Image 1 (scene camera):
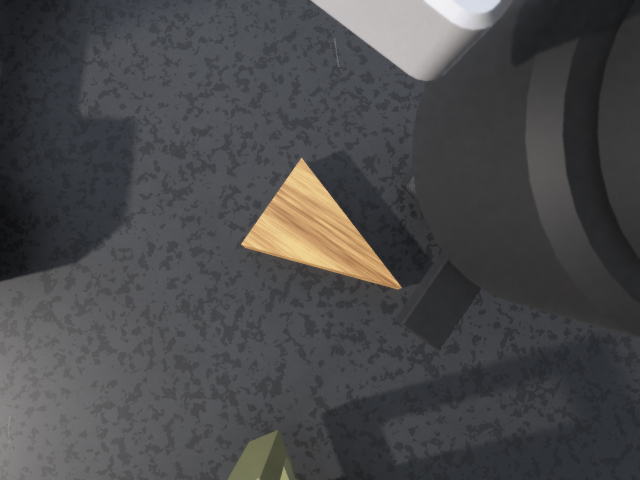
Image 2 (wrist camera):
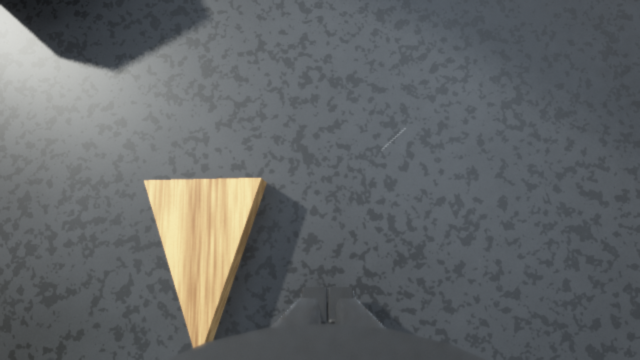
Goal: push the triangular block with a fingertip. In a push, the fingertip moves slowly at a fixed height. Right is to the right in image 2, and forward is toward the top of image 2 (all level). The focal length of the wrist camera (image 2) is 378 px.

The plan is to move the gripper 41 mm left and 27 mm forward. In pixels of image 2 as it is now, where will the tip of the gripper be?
[219, 222]

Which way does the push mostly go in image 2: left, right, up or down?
left

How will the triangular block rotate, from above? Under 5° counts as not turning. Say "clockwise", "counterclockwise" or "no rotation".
counterclockwise
